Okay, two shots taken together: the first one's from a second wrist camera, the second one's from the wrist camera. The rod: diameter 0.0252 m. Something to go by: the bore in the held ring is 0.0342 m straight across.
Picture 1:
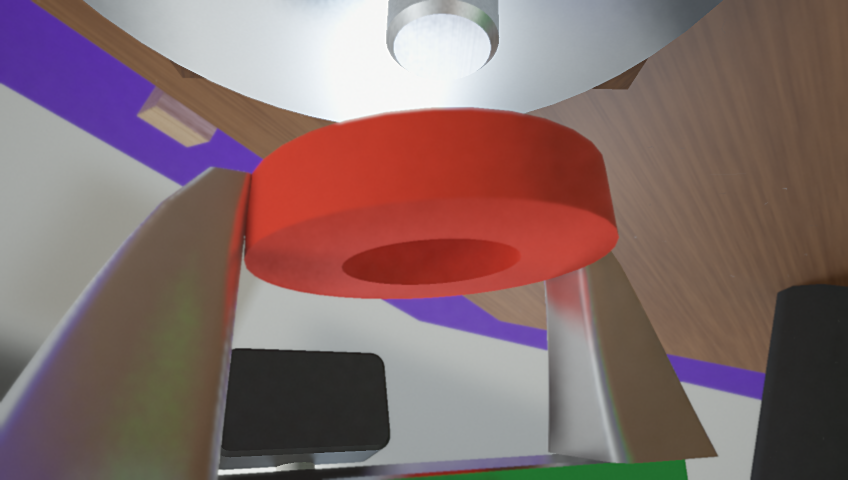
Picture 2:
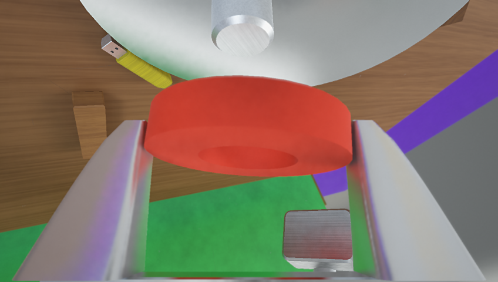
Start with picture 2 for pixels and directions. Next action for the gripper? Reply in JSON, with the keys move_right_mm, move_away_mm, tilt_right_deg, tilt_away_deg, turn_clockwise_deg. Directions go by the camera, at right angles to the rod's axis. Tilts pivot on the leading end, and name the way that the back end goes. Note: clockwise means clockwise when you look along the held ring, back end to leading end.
{"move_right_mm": -1.6, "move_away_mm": 1.9, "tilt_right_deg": 5, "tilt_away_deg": -1, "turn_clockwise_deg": 0}
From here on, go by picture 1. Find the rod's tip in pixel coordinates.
(442, 50)
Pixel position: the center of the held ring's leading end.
(427, 200)
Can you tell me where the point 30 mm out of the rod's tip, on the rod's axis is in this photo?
(439, 172)
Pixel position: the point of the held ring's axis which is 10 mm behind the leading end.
(430, 248)
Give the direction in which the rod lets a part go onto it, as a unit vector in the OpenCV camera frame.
[0.03, -0.95, 0.32]
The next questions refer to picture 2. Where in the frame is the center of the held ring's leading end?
(250, 122)
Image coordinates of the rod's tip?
(242, 41)
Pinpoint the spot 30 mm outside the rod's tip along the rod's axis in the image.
(245, 110)
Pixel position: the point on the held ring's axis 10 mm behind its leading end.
(248, 149)
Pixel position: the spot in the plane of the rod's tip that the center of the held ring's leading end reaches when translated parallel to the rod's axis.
(246, 38)
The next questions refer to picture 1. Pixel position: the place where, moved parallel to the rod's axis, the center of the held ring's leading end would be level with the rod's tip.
(431, 53)
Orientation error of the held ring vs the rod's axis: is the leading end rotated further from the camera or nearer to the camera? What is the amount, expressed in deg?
Nearer, 1°
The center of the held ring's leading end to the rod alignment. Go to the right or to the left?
Right
